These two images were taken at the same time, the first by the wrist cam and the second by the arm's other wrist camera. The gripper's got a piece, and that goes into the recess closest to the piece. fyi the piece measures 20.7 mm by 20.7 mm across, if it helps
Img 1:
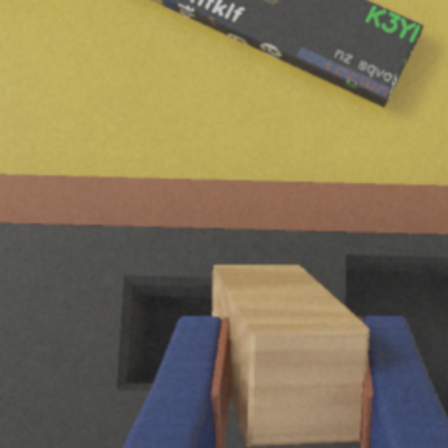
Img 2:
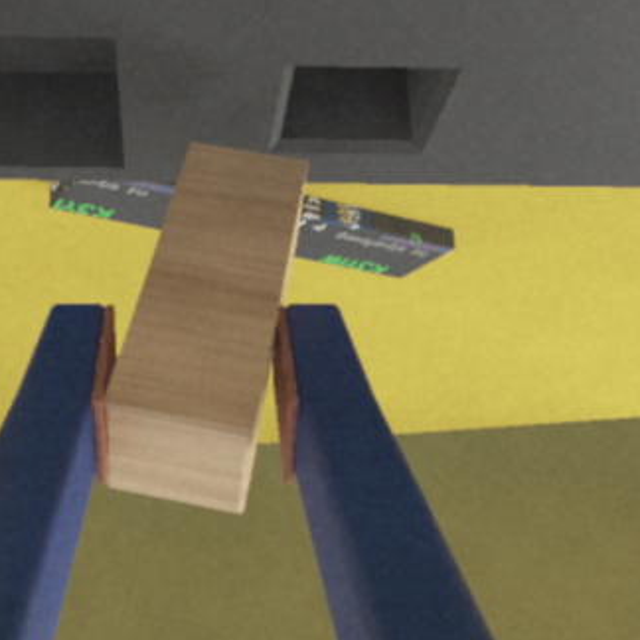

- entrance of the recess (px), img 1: (178, 333)
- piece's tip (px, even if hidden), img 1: (255, 306)
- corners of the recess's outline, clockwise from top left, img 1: (130, 282), (230, 285), (226, 385), (124, 382)
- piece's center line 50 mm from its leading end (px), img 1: (297, 371)
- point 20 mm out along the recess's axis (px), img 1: (166, 324)
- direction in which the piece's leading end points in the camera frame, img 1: [-0.20, -0.22, 0.96]
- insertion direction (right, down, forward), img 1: [0.00, 0.17, 0.99]
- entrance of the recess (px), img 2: (358, 113)
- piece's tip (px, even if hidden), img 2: (245, 193)
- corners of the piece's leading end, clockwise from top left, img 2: (195, 143), (304, 160), (292, 240), (191, 223)
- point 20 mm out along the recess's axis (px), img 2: (365, 212)
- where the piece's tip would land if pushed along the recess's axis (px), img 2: (244, 127)
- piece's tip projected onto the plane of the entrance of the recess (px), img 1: (257, 314)
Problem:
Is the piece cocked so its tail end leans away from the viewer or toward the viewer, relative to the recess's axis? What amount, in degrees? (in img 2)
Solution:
toward, 24°
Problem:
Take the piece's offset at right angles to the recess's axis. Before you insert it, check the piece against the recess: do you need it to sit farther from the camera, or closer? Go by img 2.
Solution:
Closer
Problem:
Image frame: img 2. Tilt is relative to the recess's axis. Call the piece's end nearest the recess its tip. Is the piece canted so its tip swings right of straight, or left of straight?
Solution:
Right
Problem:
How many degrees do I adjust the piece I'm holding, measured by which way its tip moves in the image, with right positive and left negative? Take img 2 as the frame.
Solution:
-9°
